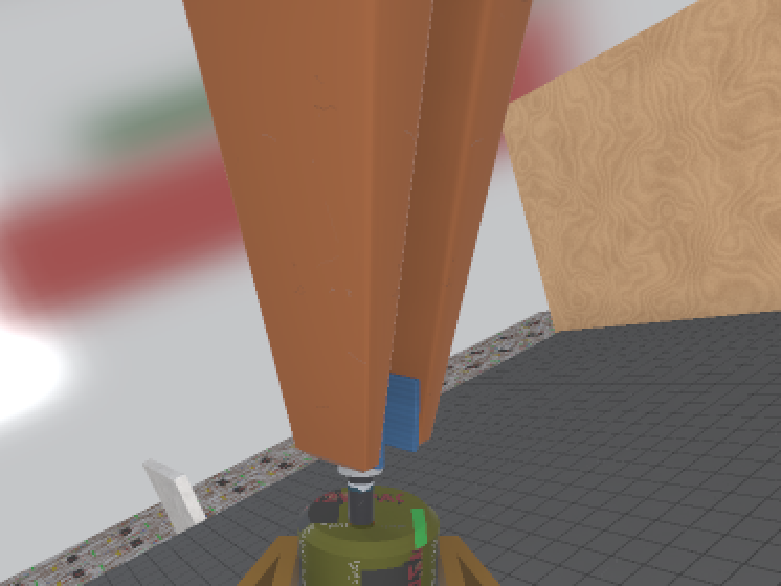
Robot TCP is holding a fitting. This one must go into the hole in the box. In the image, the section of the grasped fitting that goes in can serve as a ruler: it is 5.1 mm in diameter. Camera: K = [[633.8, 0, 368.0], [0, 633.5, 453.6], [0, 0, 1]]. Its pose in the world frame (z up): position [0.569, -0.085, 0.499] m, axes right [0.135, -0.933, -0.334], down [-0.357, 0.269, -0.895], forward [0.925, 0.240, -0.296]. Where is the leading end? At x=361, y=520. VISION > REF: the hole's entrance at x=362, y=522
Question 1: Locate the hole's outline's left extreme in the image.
x=348, y=522

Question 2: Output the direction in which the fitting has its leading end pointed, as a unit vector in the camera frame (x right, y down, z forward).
[0.01, 0.96, 0.29]

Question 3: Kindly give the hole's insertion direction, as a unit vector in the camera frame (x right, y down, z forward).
[0.00, 0.92, 0.38]

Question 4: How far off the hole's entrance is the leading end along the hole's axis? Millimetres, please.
1 mm

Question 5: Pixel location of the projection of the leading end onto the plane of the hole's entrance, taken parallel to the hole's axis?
x=361, y=526

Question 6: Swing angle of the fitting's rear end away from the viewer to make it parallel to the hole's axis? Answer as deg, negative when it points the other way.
-6

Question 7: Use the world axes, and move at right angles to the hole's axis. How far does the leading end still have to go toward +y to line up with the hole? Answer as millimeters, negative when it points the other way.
0

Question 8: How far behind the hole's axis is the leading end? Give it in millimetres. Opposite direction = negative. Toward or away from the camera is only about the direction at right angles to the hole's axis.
-1

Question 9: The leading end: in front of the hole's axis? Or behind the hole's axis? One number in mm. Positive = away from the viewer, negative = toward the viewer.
-1

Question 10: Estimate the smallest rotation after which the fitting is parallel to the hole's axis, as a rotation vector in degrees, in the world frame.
[1, -5, -2]

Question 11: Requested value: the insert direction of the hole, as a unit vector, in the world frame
[0.02, 0.34, -0.94]

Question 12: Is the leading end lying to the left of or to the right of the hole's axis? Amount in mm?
0 mm
